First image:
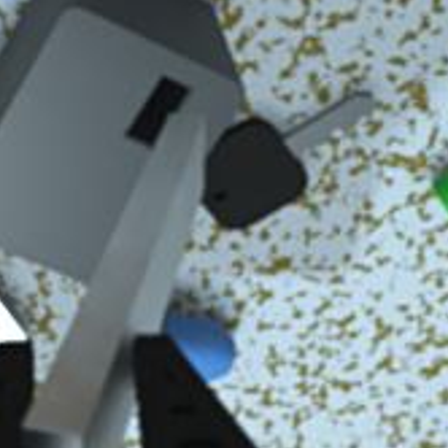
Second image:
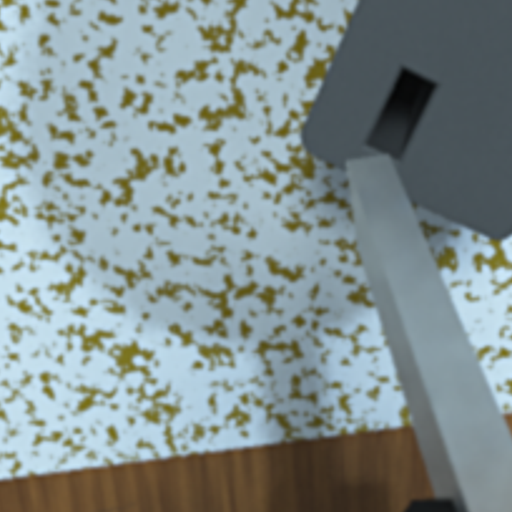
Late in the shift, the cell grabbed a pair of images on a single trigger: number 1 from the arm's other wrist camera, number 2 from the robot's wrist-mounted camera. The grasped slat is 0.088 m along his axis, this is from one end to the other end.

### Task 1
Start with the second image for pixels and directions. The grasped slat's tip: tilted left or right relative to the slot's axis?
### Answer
Left
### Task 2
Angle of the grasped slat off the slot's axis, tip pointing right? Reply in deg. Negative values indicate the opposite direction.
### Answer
-18
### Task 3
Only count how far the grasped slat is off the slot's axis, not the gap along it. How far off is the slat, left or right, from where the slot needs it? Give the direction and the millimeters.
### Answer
1 mm left
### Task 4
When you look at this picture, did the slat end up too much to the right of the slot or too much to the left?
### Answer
left
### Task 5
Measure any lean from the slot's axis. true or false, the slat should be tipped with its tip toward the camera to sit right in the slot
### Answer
false
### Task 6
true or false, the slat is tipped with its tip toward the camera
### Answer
true
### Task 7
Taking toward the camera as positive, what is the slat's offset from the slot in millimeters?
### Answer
-6 mm
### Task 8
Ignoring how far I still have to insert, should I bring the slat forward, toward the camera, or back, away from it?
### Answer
I should bring it forward.
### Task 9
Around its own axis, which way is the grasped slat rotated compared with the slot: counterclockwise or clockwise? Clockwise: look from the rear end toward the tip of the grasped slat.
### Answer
Counterclockwise
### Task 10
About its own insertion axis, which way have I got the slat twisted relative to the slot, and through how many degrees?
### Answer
Counterclockwise, through 30 degrees.
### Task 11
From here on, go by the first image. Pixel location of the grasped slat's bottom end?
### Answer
x=187, y=152
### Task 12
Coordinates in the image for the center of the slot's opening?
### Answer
x=158, y=112
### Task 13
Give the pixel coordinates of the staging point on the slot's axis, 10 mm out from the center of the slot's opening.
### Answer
x=163, y=137
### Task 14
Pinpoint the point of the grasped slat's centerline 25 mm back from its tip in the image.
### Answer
x=163, y=214
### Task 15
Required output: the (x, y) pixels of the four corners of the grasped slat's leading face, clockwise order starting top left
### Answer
x=170, y=112, x=205, y=115, x=203, y=192, x=169, y=189
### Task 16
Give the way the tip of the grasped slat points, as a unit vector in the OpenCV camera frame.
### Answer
[0.25, -0.33, 0.91]
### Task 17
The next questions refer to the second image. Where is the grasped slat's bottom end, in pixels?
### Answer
x=372, y=201
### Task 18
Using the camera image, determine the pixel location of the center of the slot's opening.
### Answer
x=400, y=116
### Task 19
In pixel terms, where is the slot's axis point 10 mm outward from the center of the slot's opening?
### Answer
x=395, y=134
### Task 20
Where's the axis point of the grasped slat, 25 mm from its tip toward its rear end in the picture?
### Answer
x=406, y=293
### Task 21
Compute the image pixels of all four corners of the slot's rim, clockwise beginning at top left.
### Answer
x=402, y=68, x=437, y=85, x=399, y=162, x=365, y=146
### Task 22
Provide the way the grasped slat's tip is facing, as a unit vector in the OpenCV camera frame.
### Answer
[-0.27, -0.53, 0.80]
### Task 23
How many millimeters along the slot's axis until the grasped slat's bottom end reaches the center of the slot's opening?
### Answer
25 mm
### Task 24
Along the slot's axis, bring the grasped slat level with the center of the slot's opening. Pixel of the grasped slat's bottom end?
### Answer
x=387, y=147
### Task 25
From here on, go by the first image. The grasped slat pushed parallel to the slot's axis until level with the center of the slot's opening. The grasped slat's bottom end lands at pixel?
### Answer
x=172, y=88
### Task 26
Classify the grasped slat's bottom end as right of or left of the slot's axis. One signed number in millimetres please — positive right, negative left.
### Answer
4
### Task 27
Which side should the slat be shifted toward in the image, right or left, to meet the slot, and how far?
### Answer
Left, 4 mm
